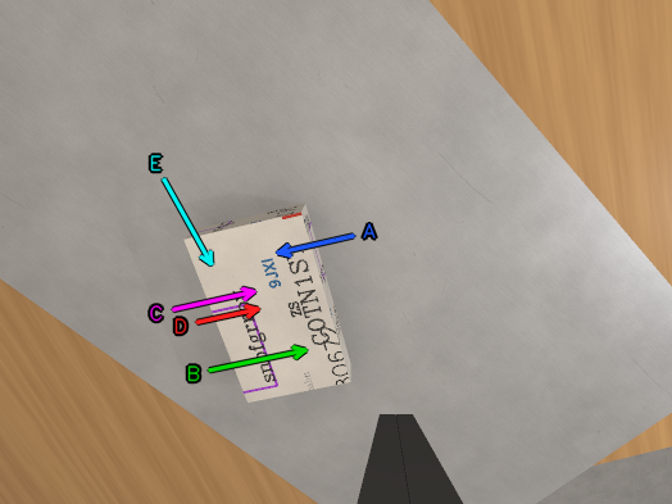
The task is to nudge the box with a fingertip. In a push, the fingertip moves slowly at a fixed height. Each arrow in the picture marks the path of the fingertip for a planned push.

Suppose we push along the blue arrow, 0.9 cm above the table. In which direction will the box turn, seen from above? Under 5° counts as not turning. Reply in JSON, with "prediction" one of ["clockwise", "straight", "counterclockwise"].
{"prediction": "counterclockwise"}
